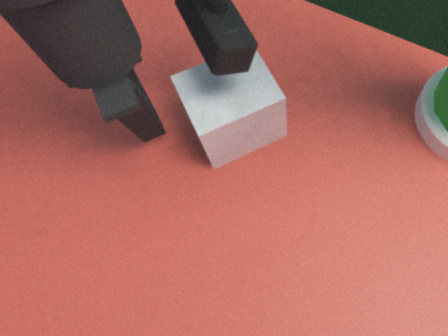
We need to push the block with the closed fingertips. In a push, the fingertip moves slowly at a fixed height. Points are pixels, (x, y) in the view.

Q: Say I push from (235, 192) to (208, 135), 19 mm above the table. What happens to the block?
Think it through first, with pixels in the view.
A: In the view, it goes mostly up.
The center of mass is at (232, 108). Projected to the push's height, it's at (234, 113).
The push's line passes left of the center of mass.
Pushing up, left of the center of mass, turns it clockwise.
Answer: It slides, and turns clockwise by about 30° (seen from above).
